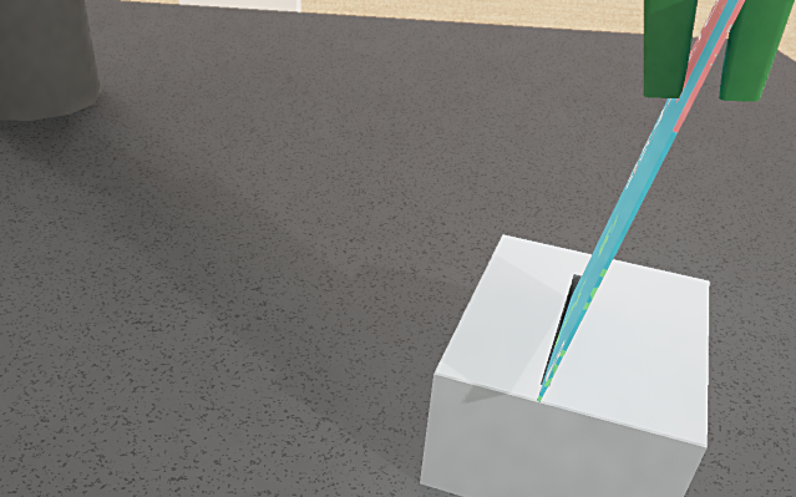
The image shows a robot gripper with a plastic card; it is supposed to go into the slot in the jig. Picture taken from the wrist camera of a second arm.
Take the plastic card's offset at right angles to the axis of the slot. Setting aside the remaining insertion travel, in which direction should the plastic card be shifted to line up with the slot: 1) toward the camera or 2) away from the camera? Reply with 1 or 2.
2
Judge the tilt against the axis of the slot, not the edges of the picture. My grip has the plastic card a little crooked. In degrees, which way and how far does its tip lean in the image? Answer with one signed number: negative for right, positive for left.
10°
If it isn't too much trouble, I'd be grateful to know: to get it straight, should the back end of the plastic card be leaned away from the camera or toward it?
Toward
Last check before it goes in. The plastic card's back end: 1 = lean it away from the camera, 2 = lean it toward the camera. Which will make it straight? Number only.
2
